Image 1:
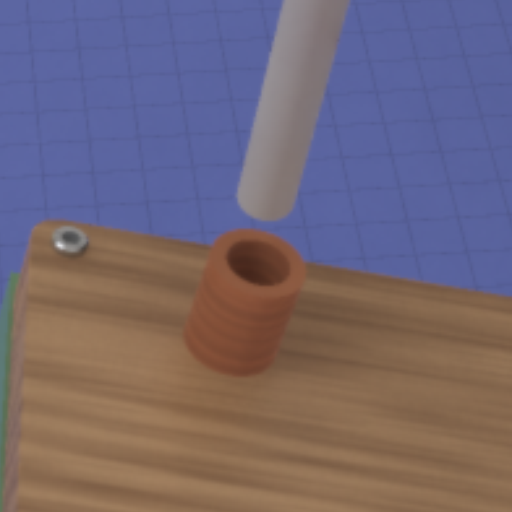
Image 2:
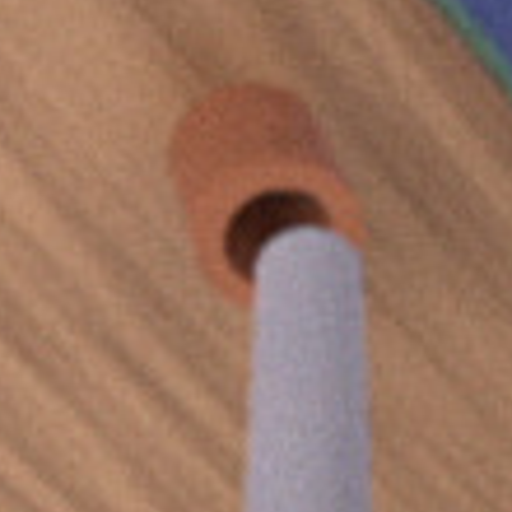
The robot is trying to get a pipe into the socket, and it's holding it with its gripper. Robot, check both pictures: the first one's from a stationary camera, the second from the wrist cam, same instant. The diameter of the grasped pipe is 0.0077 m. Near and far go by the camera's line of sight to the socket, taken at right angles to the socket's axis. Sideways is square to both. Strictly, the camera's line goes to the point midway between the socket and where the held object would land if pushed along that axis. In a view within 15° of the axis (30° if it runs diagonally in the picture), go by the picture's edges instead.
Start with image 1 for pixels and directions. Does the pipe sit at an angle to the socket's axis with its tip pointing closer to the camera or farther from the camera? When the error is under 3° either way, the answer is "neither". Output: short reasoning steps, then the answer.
Tip at [265, 198]
30 mm back along its center line: [304, 47]
If it were straight, that would be at [327, 23]
The difference has a component of 26.7 px closer to the camera
At about 4.73 px/mm, that's 26.7 / 4.73 = 5.6 mm
Its back end leans asin(5.6 / 30) = 11° that way, so its tip points farther from the camera
So: farther
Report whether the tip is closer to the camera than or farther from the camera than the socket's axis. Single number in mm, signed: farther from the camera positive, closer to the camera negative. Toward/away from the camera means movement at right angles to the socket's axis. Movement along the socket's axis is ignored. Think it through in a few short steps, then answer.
Image 1: tip at [265, 198], socket at [258, 262]
Image 2: tip at [308, 274], socket at [279, 238]
Let g be the gap along the axis, d the offset away from image 1's camera, and s the offset to the right in image 1
s ≈ -2.0 mm
In image 1 it looks 8.4 mm out along the axis: 0.76 g + 0.65 d = 8.4
In image 2 it looks 1.1 mm across the axis (right is positive): 1.0 d + 0.08 s = 1.1
Solving: g = 10.0 mm, d = 1.3 mm
So: 1.3
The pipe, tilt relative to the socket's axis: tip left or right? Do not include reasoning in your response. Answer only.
right
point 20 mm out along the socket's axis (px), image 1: [297, 153]
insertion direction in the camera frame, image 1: [-0.21, 0.69, 0.69]
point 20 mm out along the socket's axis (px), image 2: [330, 371]
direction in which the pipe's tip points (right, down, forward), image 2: [0.07, -0.33, 0.94]
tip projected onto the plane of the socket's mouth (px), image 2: [283, 212]
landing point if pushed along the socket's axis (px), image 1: [246, 252]
